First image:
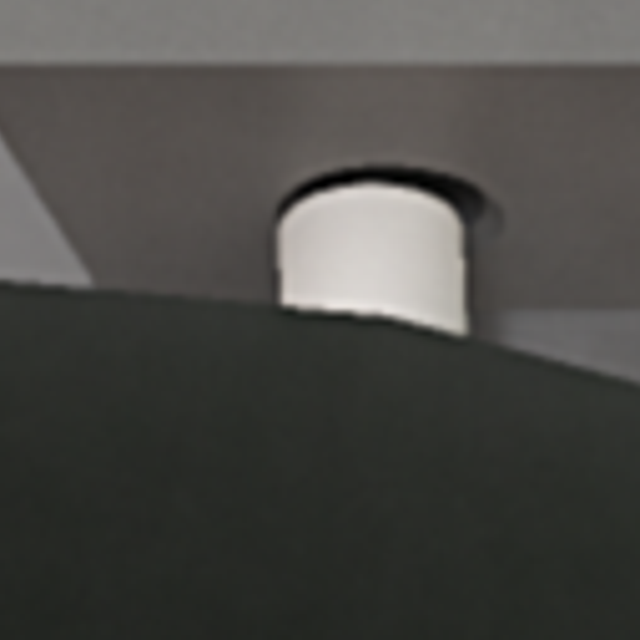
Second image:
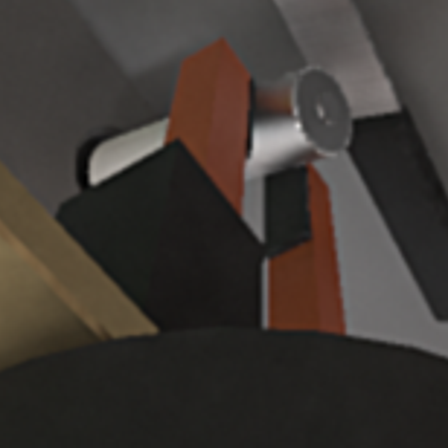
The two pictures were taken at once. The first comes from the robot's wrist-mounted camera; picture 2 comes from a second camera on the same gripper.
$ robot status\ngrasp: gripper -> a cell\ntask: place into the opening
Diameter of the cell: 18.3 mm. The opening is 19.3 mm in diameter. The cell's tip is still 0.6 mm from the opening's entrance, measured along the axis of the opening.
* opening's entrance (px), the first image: (391, 221)
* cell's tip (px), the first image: (371, 228)
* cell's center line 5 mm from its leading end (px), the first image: (372, 273)
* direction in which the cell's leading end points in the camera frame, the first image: [-0.05, -0.96, 0.26]
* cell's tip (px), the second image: (119, 175)
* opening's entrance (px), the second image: (112, 171)
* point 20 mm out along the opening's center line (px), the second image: (169, 154)
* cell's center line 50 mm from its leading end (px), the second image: (268, 128)
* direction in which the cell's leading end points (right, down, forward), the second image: [-0.74, 0.22, 0.63]
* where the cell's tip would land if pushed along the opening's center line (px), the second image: (118, 176)
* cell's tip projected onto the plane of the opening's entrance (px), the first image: (371, 222)

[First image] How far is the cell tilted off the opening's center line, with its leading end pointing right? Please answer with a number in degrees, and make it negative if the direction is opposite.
-3

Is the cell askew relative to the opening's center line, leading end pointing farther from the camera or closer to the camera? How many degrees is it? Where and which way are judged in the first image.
farther, 2°

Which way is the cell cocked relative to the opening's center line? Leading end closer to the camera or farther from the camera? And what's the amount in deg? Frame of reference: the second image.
farther, 3°

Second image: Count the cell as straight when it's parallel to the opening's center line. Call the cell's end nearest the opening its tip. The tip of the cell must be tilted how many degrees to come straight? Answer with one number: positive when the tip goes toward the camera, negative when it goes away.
+3°
